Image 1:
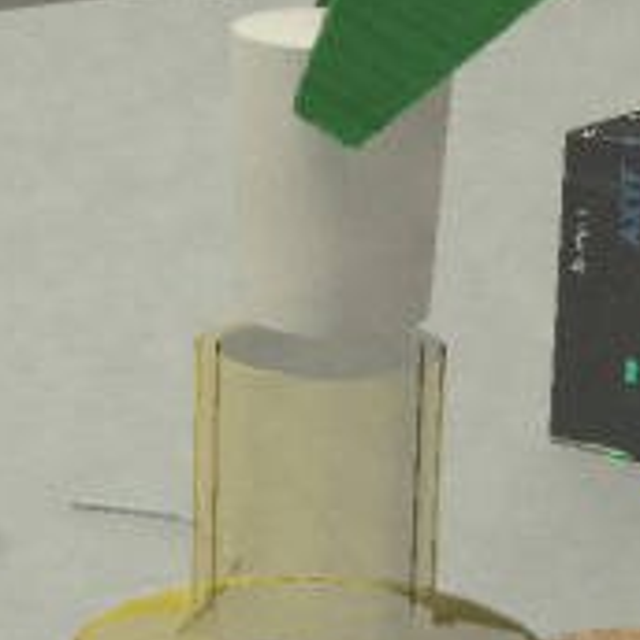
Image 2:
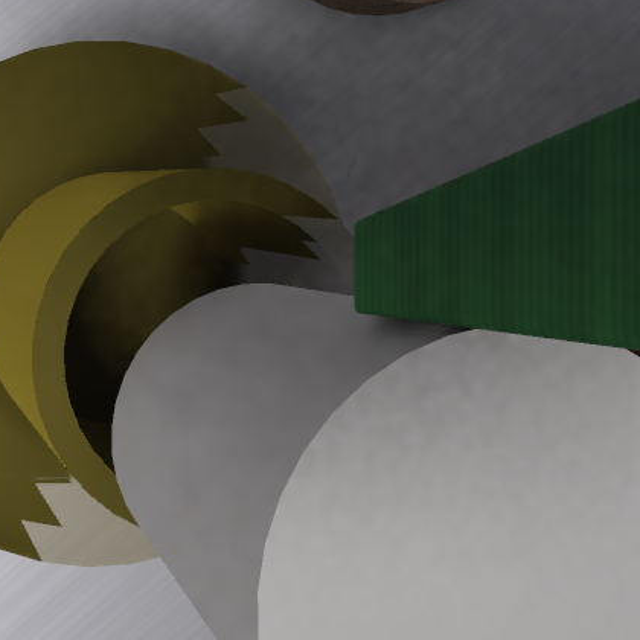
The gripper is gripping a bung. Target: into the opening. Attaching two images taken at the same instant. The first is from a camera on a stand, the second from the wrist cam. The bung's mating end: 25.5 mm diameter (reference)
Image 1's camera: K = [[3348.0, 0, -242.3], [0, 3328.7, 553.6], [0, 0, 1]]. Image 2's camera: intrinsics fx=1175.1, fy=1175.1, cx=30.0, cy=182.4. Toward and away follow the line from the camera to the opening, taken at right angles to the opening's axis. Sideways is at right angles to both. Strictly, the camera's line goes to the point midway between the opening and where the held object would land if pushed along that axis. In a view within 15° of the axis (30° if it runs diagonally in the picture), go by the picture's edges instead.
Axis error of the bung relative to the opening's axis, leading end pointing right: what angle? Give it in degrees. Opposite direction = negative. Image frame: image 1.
-1
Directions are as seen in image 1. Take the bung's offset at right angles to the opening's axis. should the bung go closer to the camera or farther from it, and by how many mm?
farther from the camera, 5.4 mm
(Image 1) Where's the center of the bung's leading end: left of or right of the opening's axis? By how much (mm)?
right, 1.4 mm
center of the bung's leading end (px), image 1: x=331, y=309
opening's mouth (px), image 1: x=319, y=346
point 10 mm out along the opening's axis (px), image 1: x=322, y=270
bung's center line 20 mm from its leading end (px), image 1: x=338, y=154
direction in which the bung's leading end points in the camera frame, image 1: [0.02, 0.94, 0.35]
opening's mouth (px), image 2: x=215, y=354
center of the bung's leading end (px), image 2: x=257, y=433
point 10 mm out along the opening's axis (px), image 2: x=256, y=373
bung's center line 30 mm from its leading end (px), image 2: x=454, y=556
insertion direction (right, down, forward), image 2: [-0.15, 0.00, 0.99]
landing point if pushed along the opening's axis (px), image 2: x=232, y=417
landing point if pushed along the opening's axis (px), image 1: x=330, y=358
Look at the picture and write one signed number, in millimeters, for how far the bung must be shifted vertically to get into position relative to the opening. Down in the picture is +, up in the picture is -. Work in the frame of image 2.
-4.1 mm
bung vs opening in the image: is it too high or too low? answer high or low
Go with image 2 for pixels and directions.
low
